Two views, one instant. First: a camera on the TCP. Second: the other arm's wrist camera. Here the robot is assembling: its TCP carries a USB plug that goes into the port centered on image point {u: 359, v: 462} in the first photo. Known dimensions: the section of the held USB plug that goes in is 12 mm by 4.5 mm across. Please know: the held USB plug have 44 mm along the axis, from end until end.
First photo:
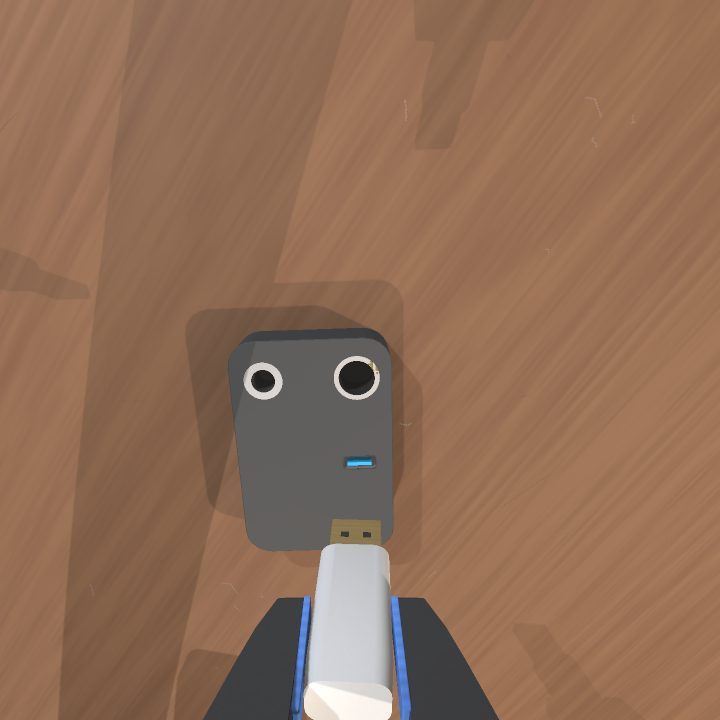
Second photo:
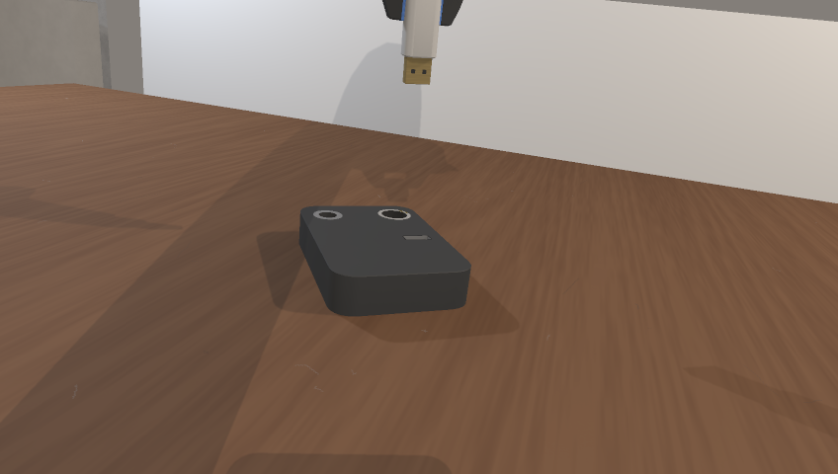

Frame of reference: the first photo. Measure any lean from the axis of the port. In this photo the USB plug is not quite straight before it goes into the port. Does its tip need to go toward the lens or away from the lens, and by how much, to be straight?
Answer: Away from the lens, 4°
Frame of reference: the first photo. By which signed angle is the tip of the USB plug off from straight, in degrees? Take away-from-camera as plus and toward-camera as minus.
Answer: -4°
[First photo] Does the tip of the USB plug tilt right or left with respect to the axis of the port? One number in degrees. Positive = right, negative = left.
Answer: 3
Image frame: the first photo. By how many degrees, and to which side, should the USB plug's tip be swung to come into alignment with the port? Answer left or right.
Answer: 3 degrees, left
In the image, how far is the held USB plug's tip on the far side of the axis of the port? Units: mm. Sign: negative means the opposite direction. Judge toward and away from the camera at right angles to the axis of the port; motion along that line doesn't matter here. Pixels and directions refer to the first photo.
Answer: -18.8
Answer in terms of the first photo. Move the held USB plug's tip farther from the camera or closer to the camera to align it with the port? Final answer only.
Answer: Farther
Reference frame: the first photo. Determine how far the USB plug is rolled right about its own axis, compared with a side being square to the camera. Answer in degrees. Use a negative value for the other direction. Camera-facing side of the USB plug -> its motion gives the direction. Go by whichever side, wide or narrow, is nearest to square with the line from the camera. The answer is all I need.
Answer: -2
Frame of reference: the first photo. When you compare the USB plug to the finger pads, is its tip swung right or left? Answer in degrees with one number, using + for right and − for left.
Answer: 3
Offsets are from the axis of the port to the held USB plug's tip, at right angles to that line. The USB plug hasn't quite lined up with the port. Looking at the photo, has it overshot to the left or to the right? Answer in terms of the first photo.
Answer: It has overshot to the left.
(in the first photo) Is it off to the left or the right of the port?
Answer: left
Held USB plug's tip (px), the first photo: (356, 526)
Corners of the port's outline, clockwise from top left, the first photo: (343, 457), (375, 456), (375, 467), (344, 468)
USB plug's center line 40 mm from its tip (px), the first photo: (349, 678)
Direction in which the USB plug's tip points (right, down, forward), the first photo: [0.04, -0.36, 0.93]
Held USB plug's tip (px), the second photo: (416, 83)
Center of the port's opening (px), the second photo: (417, 237)
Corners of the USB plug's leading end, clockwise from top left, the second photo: (402, 82), (427, 83), (430, 84), (405, 83)
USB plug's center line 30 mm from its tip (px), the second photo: (421, 14)
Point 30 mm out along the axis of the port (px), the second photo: (423, 175)
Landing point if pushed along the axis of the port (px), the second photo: (402, 224)
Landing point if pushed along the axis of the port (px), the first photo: (354, 418)
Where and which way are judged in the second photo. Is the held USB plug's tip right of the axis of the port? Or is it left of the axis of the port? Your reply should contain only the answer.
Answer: Left
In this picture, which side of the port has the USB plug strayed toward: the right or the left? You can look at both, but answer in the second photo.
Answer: It has strayed toward the left.
